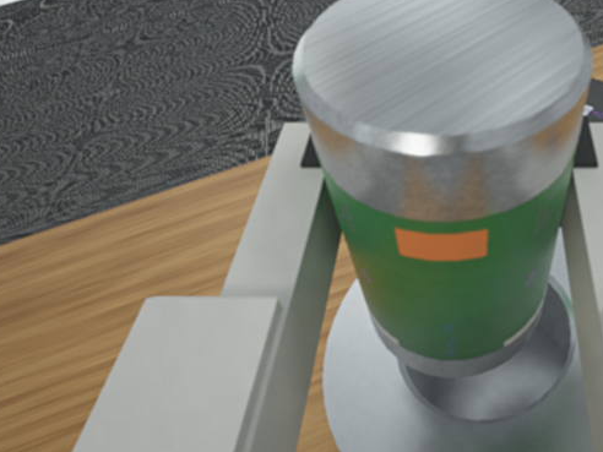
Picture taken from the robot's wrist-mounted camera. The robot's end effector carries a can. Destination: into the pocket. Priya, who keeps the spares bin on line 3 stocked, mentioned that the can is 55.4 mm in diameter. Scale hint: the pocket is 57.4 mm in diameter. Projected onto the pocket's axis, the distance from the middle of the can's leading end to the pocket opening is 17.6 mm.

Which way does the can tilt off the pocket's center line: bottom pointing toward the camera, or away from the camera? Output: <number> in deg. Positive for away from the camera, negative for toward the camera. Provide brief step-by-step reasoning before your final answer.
Bottom at (456, 290)
50 mm back along its center line: (451, 193)
If it were straight, that would be at (418, 179)
The difference has a component of 20.3 px toward the camera
At about 2.63 px/mm, that's 20.3 / 2.63 = 7.7 mm
Its rear end leans asin(7.7 / 50) = 9° that way, so its bottom points away from the camera
=> 9
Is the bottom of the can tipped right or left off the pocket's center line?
left
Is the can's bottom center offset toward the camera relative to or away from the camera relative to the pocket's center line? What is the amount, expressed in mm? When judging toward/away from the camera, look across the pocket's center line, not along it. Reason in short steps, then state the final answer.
Bottom at (456, 290), pocket at (484, 327)
Gap along the axis ≈ 17.6 mm
Pushed straight in, it lands at (466, 320)
Its miss has a component of 12.6 px away from the camera
Scale that way ≈ 2.62 px/mm
Offset = 12.6 / 2.62 = 4.8 mm
=> away, 4.8 mm
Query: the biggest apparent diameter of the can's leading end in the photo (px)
161 px
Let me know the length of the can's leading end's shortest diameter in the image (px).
147 px
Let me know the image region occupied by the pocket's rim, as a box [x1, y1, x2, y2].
[401, 258, 570, 416]
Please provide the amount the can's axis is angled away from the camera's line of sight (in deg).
28°
